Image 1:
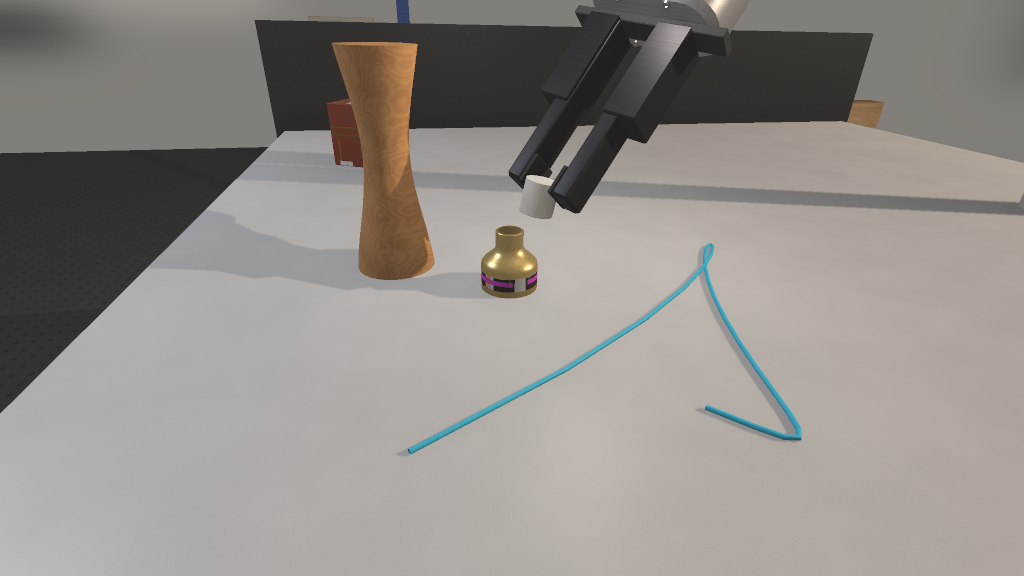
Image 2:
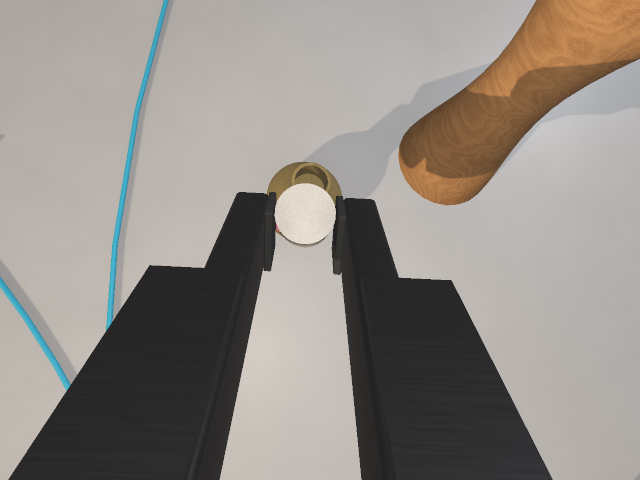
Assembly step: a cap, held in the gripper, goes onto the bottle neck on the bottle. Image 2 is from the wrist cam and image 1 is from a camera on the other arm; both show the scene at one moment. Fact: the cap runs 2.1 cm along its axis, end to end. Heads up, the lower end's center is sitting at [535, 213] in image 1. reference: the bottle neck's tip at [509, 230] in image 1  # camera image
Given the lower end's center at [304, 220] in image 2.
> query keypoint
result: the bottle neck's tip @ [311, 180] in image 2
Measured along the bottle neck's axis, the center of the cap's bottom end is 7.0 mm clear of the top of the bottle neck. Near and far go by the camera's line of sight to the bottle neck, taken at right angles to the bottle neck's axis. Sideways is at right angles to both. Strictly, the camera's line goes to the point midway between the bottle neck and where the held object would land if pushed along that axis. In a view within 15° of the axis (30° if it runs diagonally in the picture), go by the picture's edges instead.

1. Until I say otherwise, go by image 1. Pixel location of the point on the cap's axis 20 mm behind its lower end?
[543, 181]

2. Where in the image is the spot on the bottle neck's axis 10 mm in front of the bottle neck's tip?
[509, 214]

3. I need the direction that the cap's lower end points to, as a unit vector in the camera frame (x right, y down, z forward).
[-0.22, 0.89, 0.41]

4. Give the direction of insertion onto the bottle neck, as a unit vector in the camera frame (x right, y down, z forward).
[-0.02, 0.89, 0.46]

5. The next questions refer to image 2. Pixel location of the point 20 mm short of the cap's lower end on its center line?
[305, 213]

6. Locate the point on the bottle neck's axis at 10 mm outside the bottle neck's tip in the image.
[315, 171]

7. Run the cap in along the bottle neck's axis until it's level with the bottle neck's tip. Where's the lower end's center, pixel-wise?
[302, 225]

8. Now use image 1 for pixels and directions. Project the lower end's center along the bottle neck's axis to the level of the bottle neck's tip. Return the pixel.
[535, 223]

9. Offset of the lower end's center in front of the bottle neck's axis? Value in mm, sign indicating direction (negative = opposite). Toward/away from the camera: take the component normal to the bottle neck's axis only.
-12

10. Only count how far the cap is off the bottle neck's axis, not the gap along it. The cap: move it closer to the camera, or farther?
Closer

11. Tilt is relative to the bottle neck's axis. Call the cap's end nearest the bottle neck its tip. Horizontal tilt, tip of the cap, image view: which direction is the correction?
Right

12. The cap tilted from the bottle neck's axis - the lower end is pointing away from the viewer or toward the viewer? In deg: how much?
toward, 3°

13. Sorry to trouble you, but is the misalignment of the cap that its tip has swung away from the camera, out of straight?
No
